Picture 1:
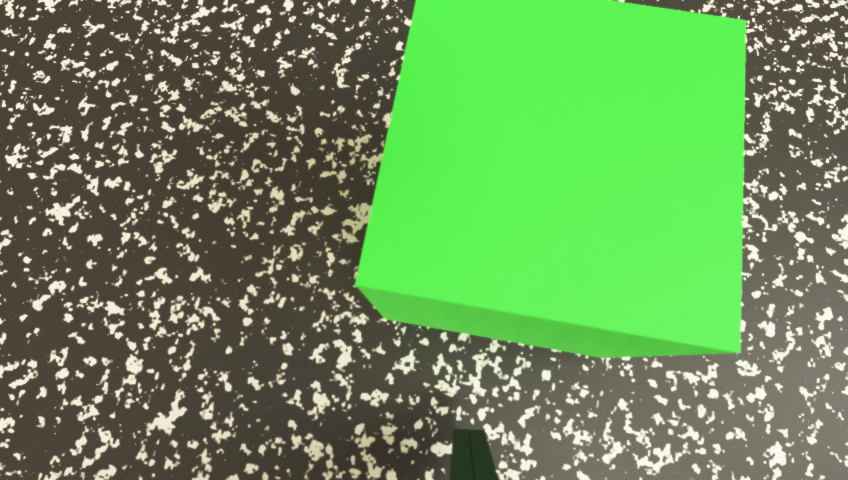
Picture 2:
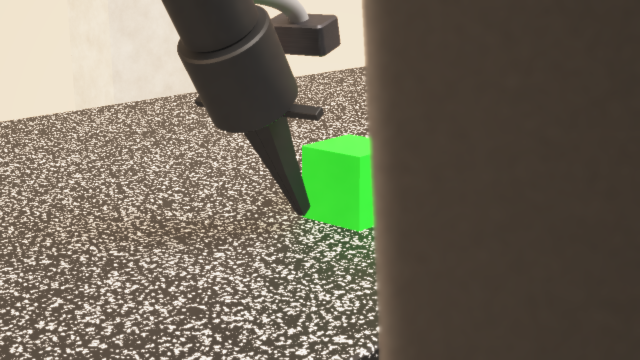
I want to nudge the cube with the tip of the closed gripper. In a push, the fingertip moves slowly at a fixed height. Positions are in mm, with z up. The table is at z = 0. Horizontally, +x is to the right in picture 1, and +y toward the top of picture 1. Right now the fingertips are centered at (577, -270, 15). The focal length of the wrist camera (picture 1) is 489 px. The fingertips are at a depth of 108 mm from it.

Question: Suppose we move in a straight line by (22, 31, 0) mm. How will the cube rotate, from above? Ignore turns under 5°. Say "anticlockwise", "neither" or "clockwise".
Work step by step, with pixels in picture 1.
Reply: The push goes from (466, 443) to (555, 303).
In picture 1, it goes mostly up.
The center of mass is at (528, 200). Projected to the push's height, it's at (516, 218).
The push's line passes right of the center of mass.
Pushing up, right of the center of mass, turns it counterclockwise.
Answer: anticlockwise
